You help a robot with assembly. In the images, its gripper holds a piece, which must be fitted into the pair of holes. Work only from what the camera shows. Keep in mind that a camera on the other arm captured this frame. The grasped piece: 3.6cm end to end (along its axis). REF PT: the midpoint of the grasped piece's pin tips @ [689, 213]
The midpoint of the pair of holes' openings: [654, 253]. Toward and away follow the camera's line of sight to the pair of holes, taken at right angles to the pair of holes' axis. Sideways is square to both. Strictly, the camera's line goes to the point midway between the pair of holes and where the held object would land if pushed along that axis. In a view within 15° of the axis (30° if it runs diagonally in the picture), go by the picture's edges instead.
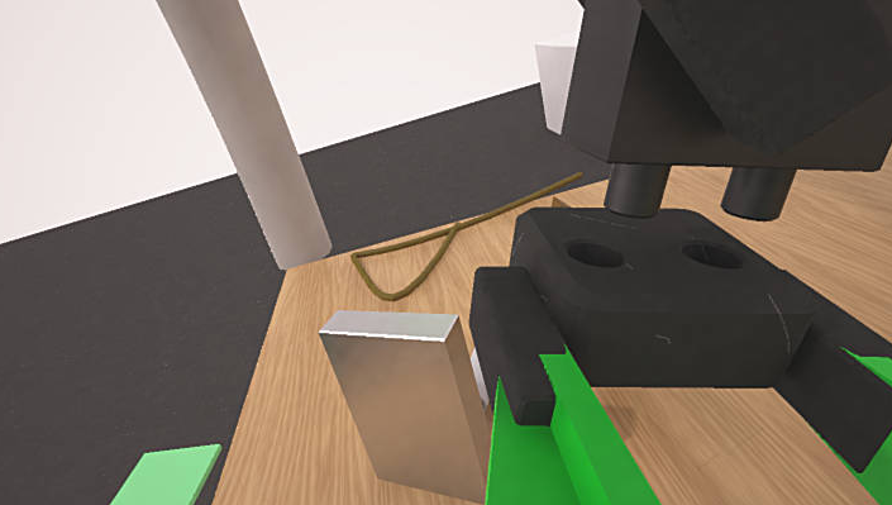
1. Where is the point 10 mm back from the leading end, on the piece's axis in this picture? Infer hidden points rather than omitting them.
[708, 148]
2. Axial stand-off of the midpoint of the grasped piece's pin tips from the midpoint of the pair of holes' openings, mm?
7.9 mm
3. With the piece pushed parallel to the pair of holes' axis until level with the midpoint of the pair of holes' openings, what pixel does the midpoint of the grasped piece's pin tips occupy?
[674, 257]
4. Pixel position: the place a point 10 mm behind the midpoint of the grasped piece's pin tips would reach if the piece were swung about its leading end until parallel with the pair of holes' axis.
[709, 150]
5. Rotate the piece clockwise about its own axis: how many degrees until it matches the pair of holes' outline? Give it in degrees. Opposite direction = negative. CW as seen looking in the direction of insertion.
3
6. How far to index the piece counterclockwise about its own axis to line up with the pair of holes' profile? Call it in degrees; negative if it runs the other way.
-3
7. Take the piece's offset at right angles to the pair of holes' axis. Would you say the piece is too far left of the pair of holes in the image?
No
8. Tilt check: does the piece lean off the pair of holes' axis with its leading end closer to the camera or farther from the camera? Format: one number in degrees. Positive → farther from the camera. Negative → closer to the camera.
-5
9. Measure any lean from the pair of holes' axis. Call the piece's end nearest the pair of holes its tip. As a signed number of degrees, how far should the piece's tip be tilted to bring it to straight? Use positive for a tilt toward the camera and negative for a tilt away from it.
-5°
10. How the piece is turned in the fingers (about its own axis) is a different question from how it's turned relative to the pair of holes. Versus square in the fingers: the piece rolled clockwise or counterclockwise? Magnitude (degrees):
9 degrees counterclockwise
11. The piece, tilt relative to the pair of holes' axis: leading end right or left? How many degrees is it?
1 degree right
